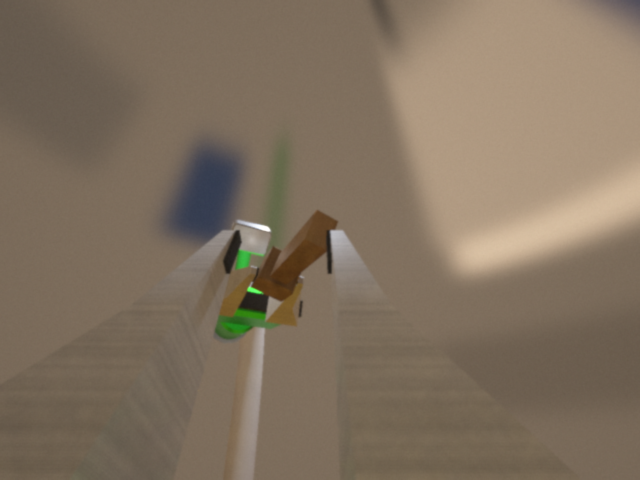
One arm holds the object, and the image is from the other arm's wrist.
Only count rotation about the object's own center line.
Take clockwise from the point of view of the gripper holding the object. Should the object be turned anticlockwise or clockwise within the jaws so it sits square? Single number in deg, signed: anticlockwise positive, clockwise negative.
-15

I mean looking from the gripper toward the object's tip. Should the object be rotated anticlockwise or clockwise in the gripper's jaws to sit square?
Clockwise

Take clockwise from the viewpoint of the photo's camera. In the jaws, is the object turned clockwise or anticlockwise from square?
Clockwise

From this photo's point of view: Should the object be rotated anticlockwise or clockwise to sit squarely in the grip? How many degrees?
15° anticlockwise
